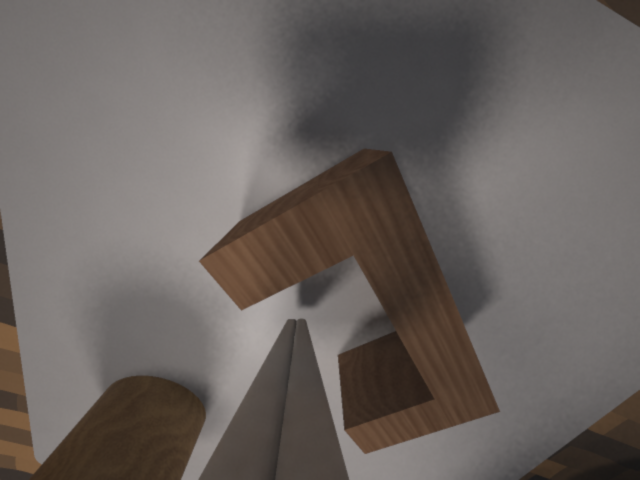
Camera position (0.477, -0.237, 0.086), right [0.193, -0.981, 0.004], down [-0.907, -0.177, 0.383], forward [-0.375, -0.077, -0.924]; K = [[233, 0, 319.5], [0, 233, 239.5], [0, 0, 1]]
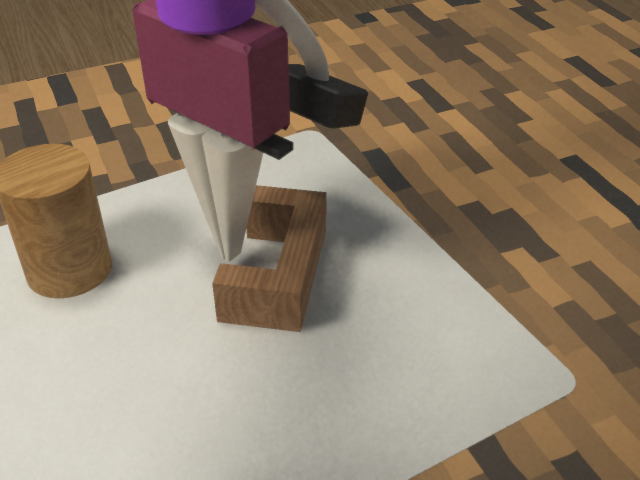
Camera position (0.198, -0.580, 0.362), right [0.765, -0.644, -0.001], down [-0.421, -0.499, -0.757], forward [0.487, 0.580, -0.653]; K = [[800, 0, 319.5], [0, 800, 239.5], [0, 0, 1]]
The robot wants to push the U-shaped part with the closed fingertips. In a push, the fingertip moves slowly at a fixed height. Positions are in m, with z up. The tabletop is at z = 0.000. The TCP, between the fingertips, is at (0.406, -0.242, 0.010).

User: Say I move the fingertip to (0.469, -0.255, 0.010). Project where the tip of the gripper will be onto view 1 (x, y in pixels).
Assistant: (369, 181)

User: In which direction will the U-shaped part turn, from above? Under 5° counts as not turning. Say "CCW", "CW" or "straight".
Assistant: CW

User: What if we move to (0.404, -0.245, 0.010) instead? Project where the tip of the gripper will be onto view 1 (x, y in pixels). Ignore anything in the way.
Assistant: (303, 331)
